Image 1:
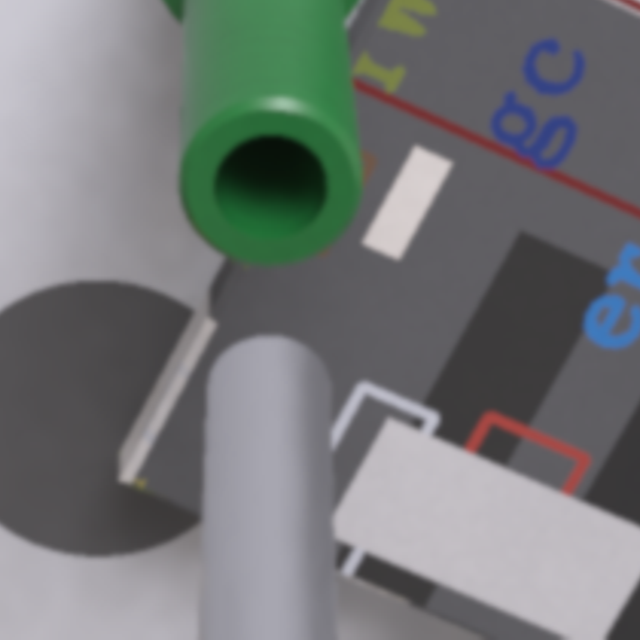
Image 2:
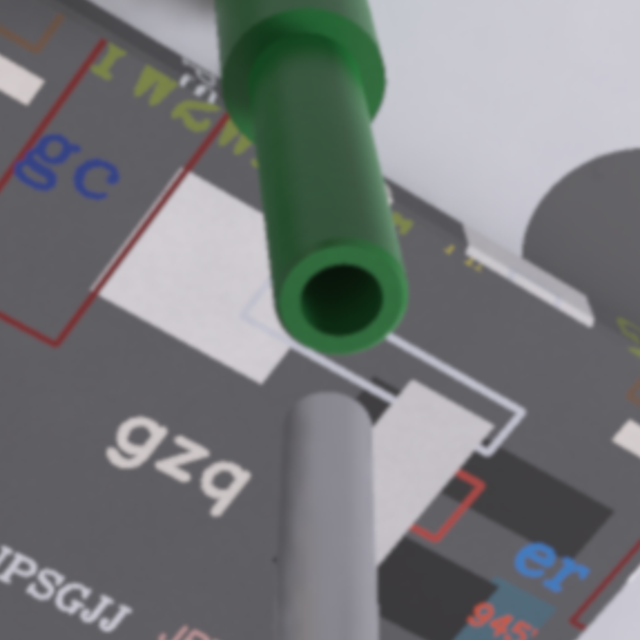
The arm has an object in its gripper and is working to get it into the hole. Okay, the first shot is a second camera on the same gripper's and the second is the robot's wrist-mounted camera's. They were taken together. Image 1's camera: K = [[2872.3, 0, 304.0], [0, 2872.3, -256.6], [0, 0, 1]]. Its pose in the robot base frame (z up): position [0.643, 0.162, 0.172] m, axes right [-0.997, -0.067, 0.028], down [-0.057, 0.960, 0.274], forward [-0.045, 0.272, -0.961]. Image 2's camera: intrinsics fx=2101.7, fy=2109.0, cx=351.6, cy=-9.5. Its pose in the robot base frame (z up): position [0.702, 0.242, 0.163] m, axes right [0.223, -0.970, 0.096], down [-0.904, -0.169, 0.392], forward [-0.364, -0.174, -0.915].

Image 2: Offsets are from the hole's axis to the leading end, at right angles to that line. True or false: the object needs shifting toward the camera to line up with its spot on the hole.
False
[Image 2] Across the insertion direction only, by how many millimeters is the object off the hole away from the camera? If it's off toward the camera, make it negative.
-0.9 mm
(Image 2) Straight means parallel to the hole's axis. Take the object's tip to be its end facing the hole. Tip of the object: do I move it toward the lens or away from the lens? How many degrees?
Toward the lens, 3°
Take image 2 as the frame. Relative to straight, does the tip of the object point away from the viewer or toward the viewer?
away
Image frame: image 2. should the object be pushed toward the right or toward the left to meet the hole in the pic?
toward the right
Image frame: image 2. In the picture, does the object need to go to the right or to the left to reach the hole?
It needs to go to the right.
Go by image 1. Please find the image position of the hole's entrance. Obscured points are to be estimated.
(270, 186)
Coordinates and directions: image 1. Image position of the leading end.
(269, 388)
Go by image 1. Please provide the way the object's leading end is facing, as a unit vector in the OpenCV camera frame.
[-0.01, -0.36, 0.93]
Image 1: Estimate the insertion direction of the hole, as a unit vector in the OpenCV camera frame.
[-0.03, -0.27, 0.96]
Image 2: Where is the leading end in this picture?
(327, 431)
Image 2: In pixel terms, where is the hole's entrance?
(341, 300)
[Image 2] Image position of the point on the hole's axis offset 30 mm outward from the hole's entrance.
(397, 626)
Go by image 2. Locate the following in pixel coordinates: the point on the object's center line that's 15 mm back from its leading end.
(326, 604)
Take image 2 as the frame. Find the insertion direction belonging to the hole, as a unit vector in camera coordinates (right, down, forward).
[-0.10, -0.39, 0.92]
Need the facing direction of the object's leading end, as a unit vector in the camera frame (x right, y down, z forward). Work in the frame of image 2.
[-0.01, -0.36, 0.93]
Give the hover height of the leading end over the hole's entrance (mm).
14.6 mm
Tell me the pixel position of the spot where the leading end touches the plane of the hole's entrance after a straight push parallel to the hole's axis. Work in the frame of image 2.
(306, 292)
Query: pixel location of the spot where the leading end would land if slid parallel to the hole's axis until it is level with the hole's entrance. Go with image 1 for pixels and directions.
(264, 231)
